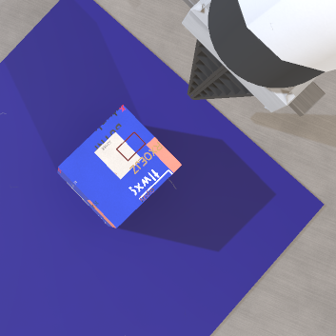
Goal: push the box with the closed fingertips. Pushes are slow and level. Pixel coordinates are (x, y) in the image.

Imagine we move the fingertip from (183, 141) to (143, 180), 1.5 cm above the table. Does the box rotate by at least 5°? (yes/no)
yes
